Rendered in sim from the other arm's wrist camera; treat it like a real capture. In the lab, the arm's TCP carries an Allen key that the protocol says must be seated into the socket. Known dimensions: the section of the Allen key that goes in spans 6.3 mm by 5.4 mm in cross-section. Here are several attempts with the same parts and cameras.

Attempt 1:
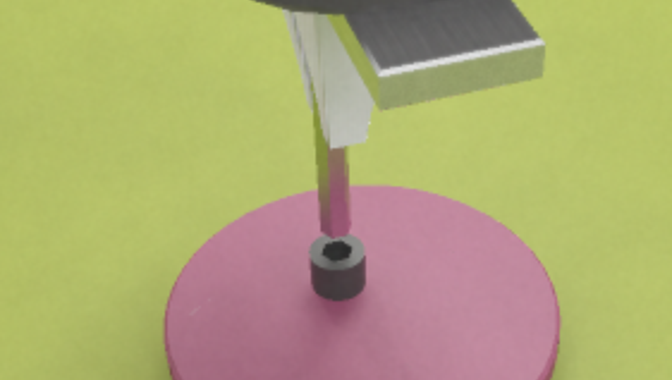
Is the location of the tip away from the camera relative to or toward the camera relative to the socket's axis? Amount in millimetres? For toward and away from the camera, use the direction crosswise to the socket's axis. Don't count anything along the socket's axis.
0 mm
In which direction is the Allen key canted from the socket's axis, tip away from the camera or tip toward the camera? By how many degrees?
0°
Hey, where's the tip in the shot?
(335, 229)

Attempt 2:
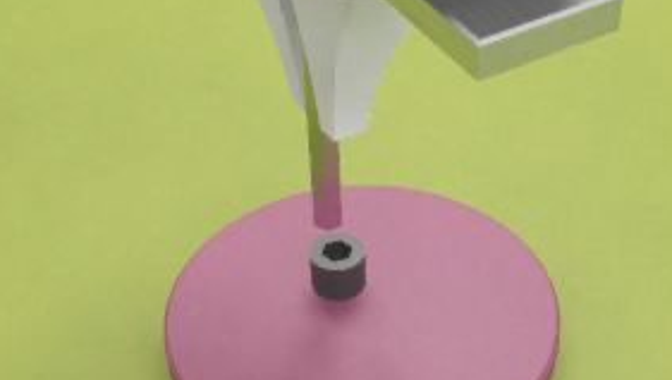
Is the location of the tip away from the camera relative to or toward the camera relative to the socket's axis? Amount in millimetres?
Toward, 2 mm
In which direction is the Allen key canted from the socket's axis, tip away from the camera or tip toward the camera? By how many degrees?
Away, 2°
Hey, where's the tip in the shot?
(328, 221)

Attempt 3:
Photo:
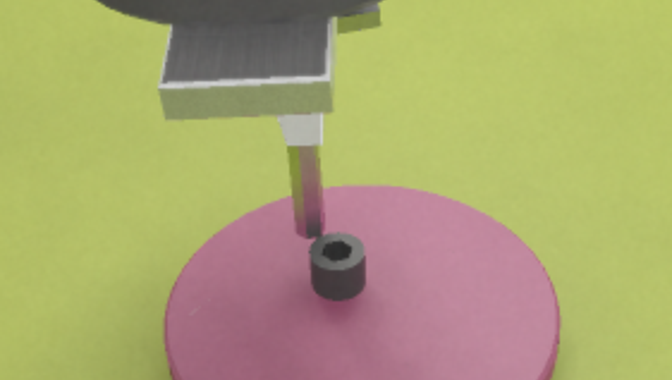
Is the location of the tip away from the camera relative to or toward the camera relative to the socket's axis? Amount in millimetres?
Away, 6 mm
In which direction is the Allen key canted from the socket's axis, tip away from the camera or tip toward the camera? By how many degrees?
Toward, 5°
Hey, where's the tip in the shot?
(311, 231)

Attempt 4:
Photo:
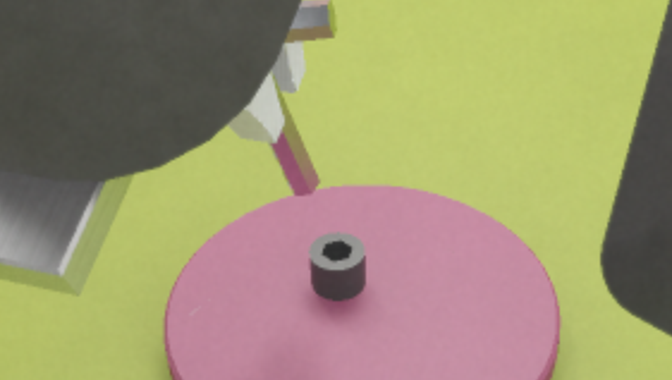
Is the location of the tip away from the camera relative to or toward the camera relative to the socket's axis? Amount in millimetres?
Toward, 1 mm
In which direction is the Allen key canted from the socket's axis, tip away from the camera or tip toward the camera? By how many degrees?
Away, 17°
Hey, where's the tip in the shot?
(304, 184)

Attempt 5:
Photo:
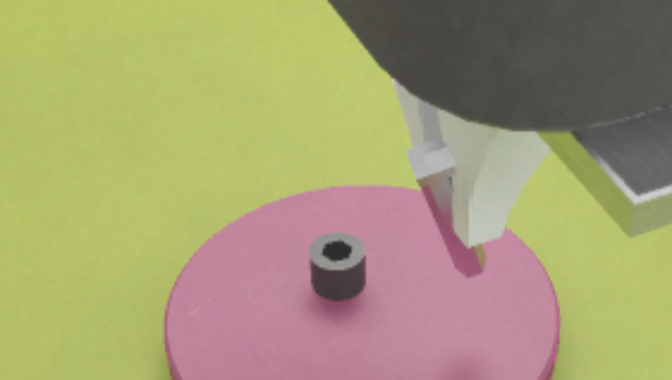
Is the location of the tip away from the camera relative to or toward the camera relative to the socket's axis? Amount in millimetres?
Toward, 12 mm
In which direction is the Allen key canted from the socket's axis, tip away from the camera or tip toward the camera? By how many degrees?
Away, 26°
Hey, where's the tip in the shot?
(471, 263)

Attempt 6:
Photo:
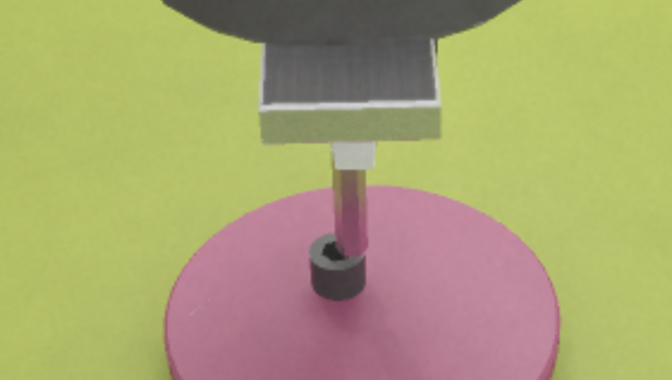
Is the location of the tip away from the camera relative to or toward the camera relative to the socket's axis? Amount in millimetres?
Toward, 3 mm
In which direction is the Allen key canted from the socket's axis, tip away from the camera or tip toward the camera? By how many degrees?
0°
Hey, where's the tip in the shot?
(352, 249)

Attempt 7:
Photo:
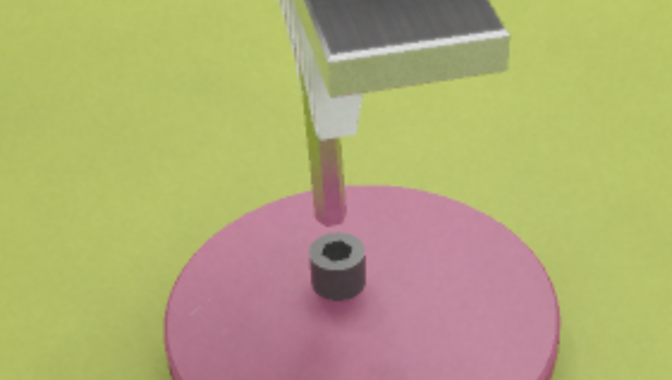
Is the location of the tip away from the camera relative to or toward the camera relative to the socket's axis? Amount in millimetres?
Toward, 3 mm
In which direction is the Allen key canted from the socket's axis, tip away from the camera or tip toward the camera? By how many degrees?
Away, 3°
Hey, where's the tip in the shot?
(331, 217)

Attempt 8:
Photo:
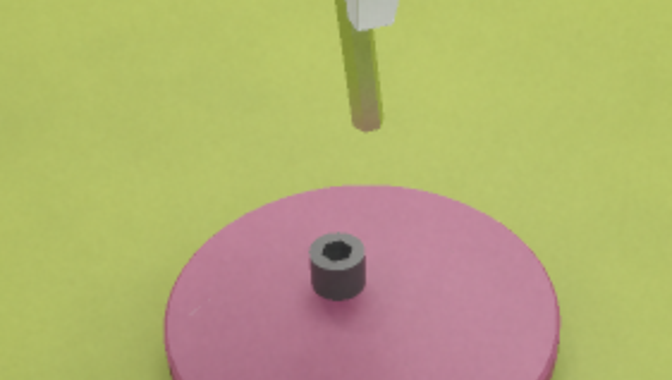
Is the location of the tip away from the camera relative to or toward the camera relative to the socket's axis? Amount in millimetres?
Away, 7 mm
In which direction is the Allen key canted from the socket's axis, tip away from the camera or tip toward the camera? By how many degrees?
Away, 2°
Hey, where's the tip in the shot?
(368, 123)
